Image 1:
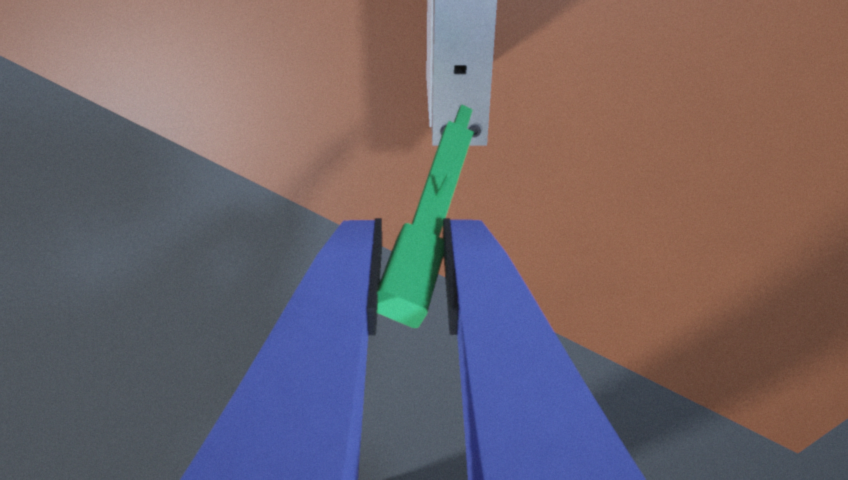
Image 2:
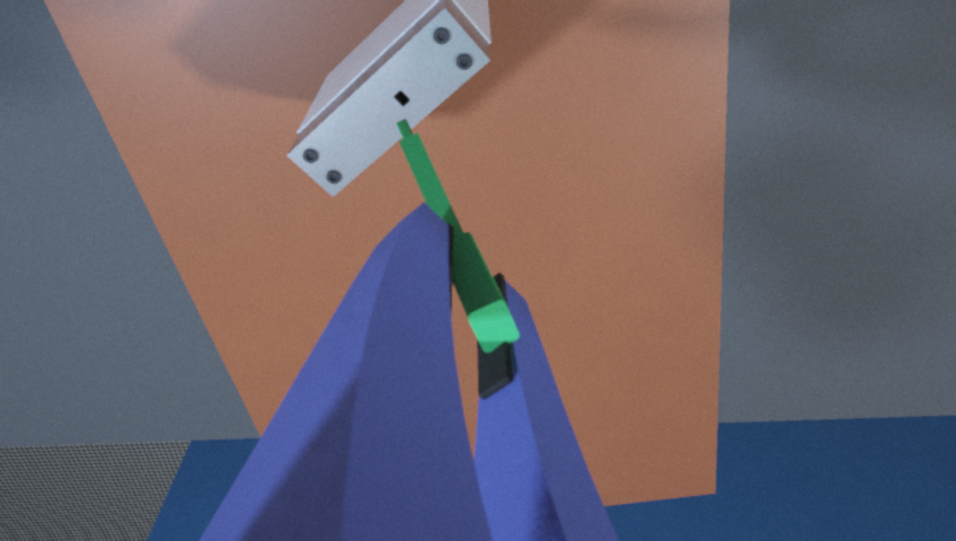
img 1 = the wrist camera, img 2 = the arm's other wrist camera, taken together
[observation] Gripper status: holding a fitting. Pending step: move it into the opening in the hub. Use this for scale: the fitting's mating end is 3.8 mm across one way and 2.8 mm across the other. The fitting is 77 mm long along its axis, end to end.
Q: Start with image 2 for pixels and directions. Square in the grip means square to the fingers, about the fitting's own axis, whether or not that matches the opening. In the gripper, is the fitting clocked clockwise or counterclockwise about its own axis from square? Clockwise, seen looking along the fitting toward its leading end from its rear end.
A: Clockwise
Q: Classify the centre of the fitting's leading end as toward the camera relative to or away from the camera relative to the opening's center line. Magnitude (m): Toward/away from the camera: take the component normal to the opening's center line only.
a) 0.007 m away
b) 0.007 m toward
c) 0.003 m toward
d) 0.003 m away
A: c
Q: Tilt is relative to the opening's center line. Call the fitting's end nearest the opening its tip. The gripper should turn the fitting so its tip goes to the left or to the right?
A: So the tip goes to the right.
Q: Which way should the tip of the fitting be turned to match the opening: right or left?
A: Right
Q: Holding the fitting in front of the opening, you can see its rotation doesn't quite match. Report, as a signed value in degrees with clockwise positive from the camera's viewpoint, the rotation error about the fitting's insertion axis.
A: +22 degrees
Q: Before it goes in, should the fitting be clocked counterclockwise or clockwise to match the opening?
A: counterclockwise
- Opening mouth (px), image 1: (460, 69)
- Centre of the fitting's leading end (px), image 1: (465, 110)
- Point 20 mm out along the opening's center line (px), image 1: (464, 90)
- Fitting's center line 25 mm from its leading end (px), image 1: (449, 159)
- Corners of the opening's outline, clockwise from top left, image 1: (453, 64), (466, 64), (466, 74), (453, 74)
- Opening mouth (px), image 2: (401, 98)
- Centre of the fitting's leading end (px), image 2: (403, 126)
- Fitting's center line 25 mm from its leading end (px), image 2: (425, 174)
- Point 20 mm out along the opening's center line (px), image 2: (395, 125)
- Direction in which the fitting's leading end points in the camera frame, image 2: [-0.28, -0.59, 0.76]
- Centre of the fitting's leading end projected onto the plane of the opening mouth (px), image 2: (411, 90)
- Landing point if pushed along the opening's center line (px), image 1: (459, 80)
